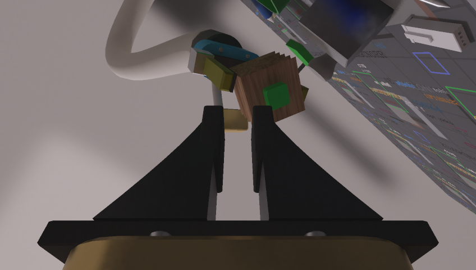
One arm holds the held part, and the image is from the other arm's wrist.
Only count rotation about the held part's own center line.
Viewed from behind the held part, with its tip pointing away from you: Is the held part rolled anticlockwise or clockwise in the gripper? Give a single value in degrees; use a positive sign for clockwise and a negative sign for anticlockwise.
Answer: 32
